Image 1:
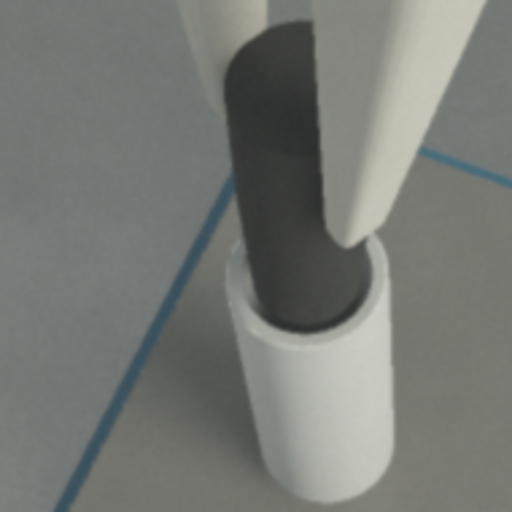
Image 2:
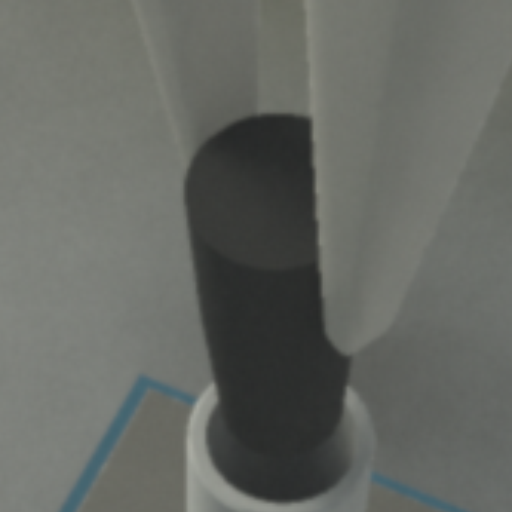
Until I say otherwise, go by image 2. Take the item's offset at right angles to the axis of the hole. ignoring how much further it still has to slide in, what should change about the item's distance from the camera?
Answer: make it closer
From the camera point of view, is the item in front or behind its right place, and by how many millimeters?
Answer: Behind, 1.8 mm
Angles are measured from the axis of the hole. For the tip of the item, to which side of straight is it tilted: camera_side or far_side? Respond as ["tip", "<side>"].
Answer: ["tip", "far_side"]
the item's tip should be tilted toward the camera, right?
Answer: yes
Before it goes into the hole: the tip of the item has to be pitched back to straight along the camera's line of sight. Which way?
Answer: Toward the lens
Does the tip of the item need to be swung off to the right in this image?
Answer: No.
